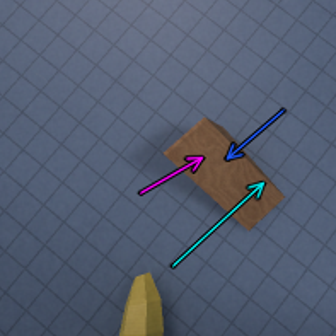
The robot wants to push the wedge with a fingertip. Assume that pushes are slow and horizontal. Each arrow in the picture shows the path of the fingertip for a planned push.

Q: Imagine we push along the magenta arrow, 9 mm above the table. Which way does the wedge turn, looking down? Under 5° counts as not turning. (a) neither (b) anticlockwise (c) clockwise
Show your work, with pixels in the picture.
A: The push goes from [140, 193] to [201, 157].
In the picture, it goes mostly right.
The center of mass is at [221, 166].
The push's line passes above the center of mass.
Pushing right, above the center of mass, turns it clockwise.
Answer: c
